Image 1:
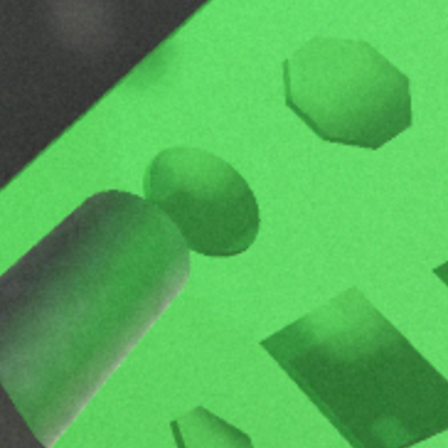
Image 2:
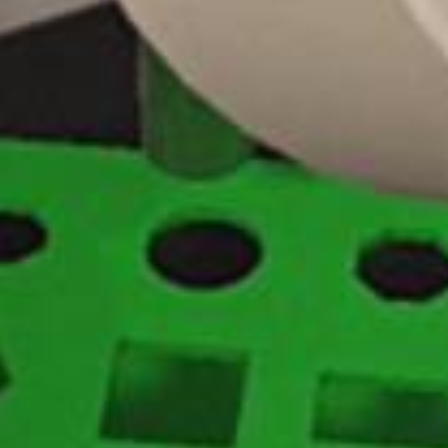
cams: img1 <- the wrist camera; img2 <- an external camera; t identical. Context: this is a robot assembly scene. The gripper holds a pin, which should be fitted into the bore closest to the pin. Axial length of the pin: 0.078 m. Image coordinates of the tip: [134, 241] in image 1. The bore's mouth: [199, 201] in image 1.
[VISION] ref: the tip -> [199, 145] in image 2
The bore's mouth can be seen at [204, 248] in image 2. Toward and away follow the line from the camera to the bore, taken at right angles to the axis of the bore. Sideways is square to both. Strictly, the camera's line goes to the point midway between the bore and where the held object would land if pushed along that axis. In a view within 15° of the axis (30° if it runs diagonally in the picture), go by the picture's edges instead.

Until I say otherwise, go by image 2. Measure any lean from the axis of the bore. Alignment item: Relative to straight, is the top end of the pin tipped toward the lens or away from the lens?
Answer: The top end is tipped 4° toward the lens.

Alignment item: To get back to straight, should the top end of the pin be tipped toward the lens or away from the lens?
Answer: The top end should be tipped 4° away from the lens.

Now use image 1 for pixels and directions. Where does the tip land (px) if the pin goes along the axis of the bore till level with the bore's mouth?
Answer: [191, 197]

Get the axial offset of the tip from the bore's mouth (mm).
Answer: 14.9

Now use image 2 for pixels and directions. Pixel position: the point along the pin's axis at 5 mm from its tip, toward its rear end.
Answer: [199, 114]

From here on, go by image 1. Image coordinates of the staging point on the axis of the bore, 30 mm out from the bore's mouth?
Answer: [73, 298]

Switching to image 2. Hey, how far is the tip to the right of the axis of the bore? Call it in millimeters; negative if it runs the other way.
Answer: -0.4

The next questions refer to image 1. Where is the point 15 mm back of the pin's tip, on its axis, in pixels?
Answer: [77, 300]

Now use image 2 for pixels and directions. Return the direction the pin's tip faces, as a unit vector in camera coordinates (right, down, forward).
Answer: [-0.05, 0.74, 0.67]

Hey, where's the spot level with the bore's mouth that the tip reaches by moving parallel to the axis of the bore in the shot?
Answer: [201, 243]

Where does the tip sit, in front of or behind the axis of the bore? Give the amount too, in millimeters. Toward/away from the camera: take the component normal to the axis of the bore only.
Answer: 0.8 mm behind

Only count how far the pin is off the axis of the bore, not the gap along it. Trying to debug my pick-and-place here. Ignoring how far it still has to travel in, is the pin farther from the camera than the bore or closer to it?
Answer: Farther

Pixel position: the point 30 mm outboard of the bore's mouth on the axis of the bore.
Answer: [199, 45]
